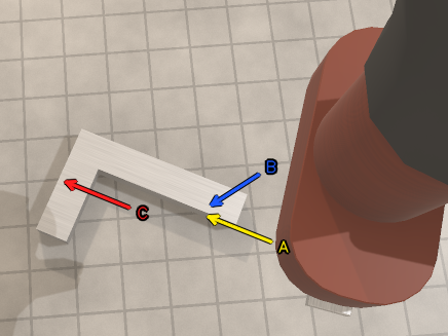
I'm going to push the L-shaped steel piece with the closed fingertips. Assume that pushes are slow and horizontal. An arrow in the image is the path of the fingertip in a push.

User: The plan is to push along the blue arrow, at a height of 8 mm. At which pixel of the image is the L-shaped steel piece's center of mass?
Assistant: [130, 185]

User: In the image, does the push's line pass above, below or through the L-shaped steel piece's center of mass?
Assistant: Below it

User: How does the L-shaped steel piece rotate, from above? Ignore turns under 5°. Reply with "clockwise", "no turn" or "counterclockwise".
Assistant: clockwise
